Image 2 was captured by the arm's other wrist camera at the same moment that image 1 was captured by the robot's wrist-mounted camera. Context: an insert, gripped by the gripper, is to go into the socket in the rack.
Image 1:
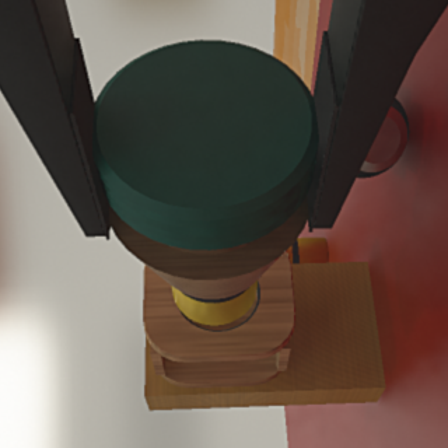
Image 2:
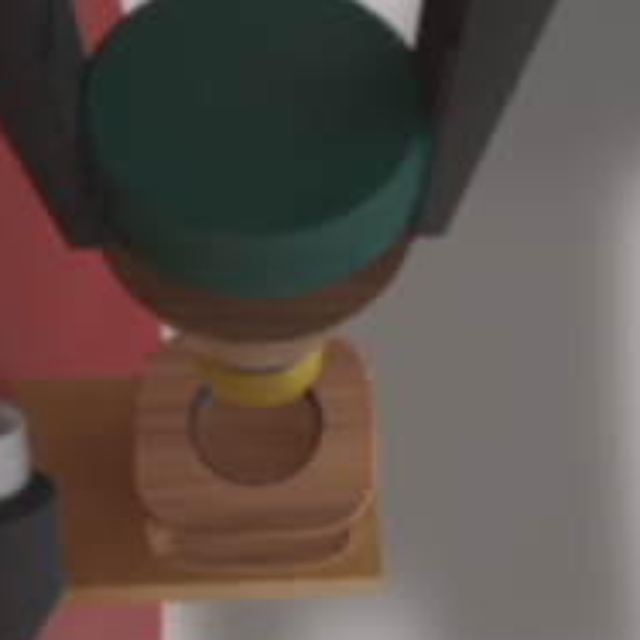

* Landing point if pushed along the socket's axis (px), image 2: (258, 388)
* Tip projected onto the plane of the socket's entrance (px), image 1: (216, 313)
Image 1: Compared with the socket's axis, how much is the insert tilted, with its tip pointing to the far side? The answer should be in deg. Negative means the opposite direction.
0
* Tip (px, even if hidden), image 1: (214, 288)
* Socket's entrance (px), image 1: (218, 292)
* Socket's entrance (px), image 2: (255, 421)
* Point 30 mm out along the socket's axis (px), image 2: (252, 352)
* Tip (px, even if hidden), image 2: (257, 351)
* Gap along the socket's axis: 16 mm
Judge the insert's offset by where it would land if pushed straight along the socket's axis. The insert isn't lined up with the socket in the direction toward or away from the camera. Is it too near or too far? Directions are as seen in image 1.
Too near
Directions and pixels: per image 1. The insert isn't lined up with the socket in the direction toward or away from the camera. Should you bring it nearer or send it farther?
Farther
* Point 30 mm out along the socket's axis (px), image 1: (216, 241)
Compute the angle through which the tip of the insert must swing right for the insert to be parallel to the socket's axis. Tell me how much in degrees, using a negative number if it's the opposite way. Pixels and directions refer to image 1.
0
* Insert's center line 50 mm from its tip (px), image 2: (255, 189)
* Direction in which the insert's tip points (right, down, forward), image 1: [0.00, 0.43, 0.90]
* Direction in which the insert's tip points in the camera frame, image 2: [-0.02, 0.43, 0.90]
